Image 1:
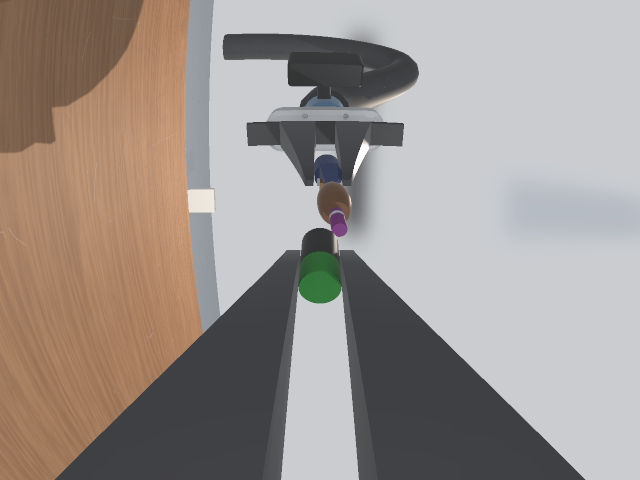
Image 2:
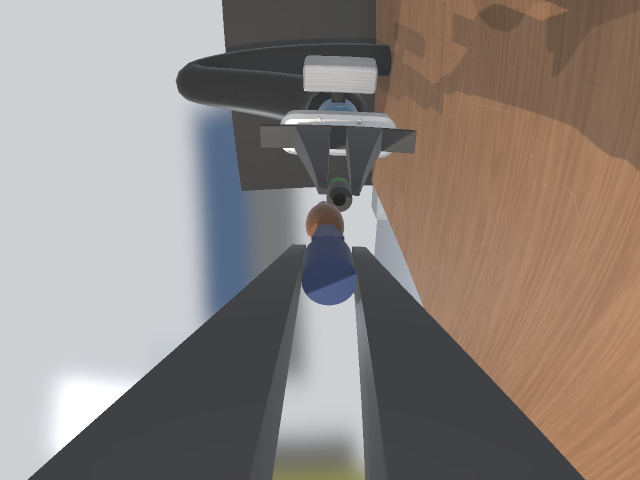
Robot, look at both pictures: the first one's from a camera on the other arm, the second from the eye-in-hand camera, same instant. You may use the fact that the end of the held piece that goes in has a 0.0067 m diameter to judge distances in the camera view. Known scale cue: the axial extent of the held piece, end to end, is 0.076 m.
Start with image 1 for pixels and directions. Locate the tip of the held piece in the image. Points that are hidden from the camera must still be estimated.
(339, 230)

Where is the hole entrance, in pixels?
(320, 243)

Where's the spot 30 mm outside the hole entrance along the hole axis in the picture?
(320, 207)

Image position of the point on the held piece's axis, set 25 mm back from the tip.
(334, 203)

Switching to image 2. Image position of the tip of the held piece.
(323, 207)

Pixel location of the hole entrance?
(339, 199)

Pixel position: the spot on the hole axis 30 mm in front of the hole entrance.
(340, 217)

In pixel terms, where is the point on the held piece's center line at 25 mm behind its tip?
(324, 223)

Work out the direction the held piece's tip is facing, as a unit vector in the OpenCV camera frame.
[-0.01, -0.37, 0.93]

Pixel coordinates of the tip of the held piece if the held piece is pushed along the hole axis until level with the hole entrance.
(324, 201)

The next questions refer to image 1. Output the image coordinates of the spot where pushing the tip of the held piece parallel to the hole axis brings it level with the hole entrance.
(341, 246)

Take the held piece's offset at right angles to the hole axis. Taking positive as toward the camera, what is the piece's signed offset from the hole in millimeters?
-1.5 mm

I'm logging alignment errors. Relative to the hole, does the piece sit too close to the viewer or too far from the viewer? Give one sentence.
It sits too far from the viewer.

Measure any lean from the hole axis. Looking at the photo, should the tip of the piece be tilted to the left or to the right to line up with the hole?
To the left.

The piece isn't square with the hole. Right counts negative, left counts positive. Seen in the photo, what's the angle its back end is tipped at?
3°

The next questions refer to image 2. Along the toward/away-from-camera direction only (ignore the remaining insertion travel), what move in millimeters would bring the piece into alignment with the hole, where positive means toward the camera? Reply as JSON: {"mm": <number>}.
{"mm": 1.0}

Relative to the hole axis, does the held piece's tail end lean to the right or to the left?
right
